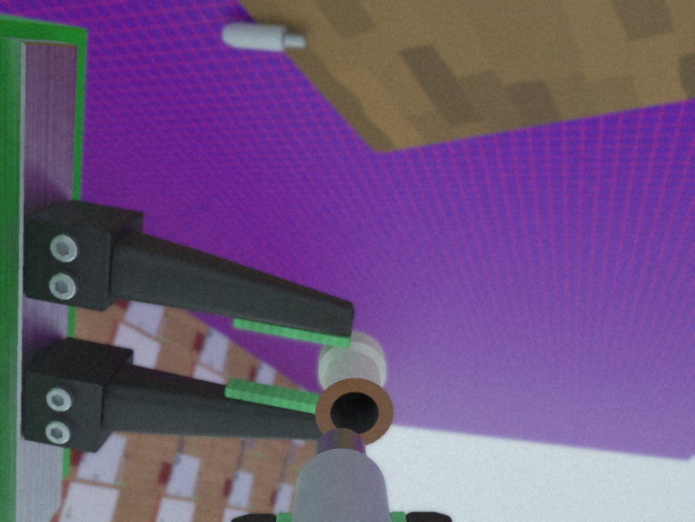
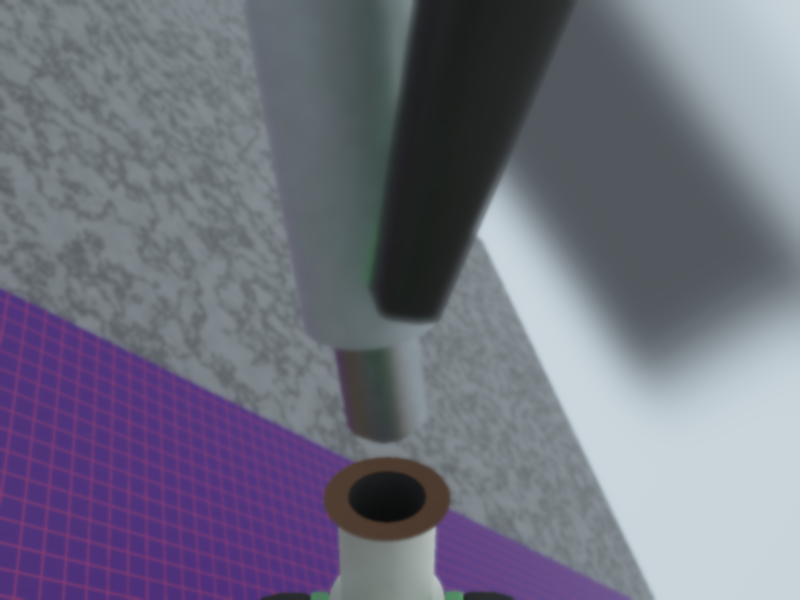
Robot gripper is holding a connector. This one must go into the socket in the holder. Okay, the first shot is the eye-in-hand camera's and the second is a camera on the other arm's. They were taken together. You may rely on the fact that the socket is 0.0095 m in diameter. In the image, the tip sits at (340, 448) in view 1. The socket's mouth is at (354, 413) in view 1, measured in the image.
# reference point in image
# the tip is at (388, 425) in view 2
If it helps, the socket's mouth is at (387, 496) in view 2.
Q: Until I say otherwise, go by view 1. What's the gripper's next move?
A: Swing the connector's rear end 7° away from the camera, pivoting on its tip. Move the connector 2.8 mm right. Then guide it straight in.

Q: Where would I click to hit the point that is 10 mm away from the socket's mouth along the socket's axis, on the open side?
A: (356, 442)

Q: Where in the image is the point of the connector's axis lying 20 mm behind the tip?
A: (341, 512)

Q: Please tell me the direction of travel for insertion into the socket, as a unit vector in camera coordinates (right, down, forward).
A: [-0.02, -0.31, 0.95]

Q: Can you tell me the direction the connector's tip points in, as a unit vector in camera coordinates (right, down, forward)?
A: [-0.01, -0.19, 0.98]

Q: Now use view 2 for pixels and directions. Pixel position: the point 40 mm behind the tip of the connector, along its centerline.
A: (335, 51)

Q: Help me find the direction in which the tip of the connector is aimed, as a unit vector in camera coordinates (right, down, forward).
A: [0.11, 0.89, 0.44]

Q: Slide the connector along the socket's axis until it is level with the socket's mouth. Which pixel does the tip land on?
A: (388, 511)

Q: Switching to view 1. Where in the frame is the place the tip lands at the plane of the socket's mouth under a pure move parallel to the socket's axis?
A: (340, 412)

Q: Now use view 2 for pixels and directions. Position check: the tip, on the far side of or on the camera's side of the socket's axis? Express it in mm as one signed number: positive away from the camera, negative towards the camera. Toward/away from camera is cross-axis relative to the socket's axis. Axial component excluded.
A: -2.8

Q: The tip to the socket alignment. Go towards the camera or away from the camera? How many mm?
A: Away, 2.8 mm
